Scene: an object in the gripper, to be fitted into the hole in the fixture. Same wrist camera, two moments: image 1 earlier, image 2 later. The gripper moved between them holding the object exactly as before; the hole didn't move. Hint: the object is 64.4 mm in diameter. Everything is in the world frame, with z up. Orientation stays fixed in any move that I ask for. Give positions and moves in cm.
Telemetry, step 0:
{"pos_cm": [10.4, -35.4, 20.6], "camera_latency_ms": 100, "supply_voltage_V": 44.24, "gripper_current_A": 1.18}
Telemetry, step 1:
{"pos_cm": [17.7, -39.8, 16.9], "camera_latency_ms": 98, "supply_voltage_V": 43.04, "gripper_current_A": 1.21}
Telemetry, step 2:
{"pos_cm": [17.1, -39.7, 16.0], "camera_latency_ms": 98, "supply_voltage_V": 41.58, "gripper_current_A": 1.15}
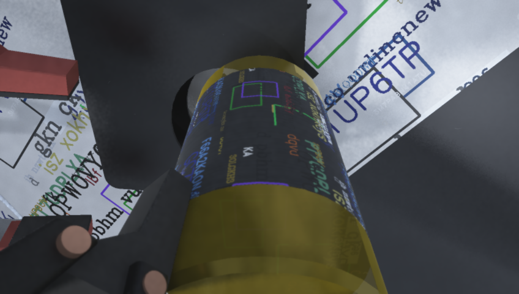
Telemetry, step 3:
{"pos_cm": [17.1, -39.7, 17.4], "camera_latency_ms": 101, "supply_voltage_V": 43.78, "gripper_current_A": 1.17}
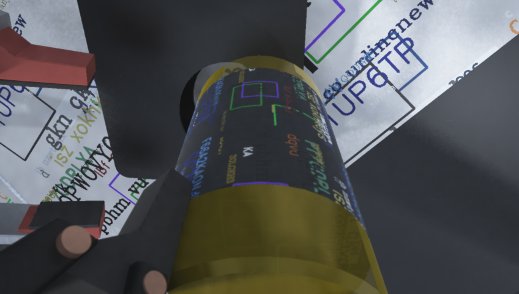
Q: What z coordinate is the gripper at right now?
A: 17.4 cm

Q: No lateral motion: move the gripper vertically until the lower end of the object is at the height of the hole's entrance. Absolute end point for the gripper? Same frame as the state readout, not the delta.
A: [17.1, -39.7, 14.0]
